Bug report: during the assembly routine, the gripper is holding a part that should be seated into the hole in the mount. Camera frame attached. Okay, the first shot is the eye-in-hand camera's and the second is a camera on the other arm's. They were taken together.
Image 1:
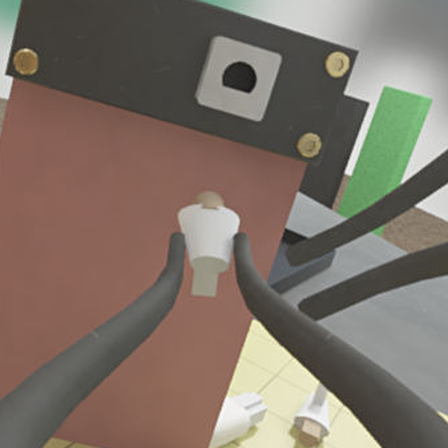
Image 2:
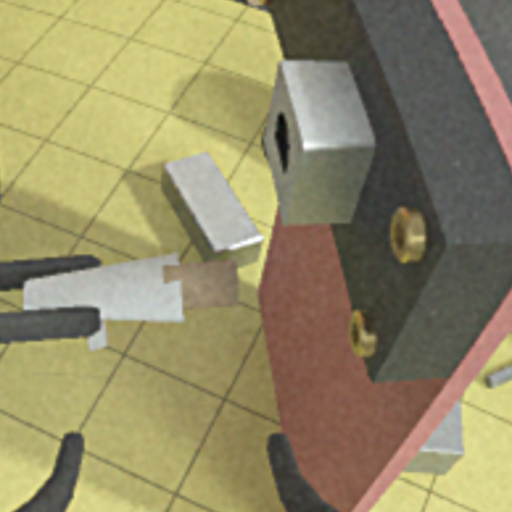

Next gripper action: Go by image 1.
Swing the part's tail end 4 degrees to the right and 4 degrees toward the top of the picture, pivoting on its tip. Roll it 11 degrees clockwise, as seen from its tail end. Shift the part 8.4 mm to the right and 33.9 mm toward the top of the picture. Then guide it straight in.
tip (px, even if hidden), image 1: [208, 205]
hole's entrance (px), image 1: [239, 79]
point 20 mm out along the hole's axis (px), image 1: [249, 85]
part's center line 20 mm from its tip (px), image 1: [208, 232]
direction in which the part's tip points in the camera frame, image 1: [0.01, -0.32, 0.95]
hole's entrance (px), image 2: [282, 143]
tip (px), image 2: [237, 283]
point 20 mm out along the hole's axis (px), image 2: [148, 147]
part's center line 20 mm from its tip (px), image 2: [127, 290]
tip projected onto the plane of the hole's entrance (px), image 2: [254, 282]
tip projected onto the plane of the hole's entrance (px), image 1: [207, 202]
